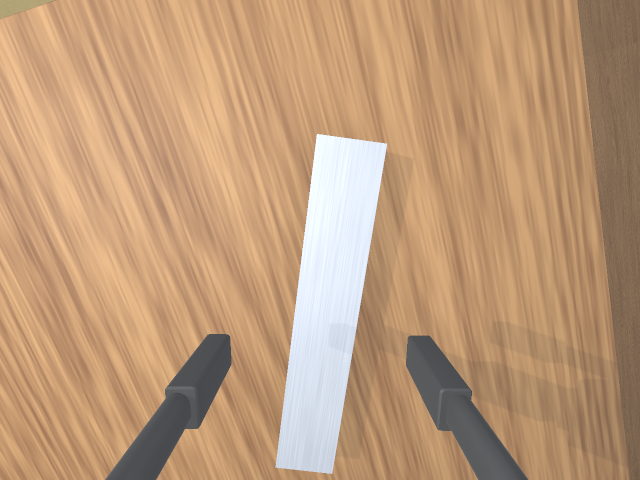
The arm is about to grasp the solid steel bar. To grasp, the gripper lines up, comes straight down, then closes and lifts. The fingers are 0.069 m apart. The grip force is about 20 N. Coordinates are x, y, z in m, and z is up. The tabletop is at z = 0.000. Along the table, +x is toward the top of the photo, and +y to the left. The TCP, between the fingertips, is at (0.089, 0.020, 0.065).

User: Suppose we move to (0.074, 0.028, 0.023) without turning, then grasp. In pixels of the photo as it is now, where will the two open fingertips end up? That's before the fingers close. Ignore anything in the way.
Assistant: (242, 331) and (366, 332)

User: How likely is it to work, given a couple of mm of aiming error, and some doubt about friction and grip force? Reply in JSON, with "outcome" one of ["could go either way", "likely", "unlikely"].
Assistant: {"outcome": "unlikely"}
